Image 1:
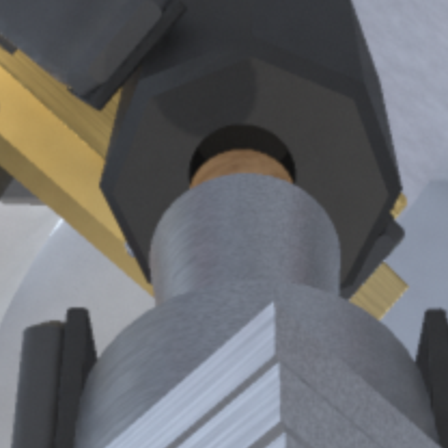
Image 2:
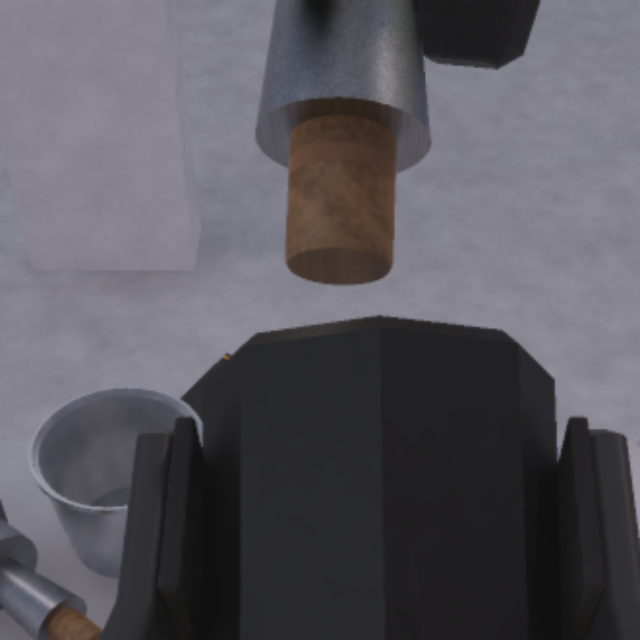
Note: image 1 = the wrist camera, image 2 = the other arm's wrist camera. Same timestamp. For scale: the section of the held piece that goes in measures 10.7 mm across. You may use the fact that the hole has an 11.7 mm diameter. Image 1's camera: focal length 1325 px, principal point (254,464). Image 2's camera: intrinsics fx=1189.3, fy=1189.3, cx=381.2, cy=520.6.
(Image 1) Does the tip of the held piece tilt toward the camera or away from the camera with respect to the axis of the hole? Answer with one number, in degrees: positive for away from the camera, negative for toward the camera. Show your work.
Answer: Tip at (241,197)
30 mm back along its center line: (250,360)
If it were straight, that would be at (237,352)
The difference has a component of 8.4 px away from the camera
At about 10.46 px/mm, that's 8.4 / 10.46 = 0.8 mm
Its rear end leans asin(0.8 / 30) = 2° that way, so its tip points toward the camera
Answer: -2
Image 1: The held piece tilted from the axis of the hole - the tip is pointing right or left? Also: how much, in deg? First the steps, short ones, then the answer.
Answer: Tip at (241,197)
30 mm back along its center line: (250,360)
If it were straight, that would be at (237,352)
The difference has a component of 12.9 px right
At about 12.12 px/mm, that's 12.9 / 12.12 = 1.1 mm
Its rear end leans asin(1.1 / 30) = 2° that way, so its tip points left
Answer: left, 2 degrees
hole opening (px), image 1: (242,175)
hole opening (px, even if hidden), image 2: (356,368)
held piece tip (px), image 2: (338,267)
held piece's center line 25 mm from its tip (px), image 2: (346,33)
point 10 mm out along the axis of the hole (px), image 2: (354,268)
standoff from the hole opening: 10.8 mm
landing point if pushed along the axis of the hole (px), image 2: (340,373)
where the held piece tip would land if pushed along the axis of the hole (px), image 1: (242,155)
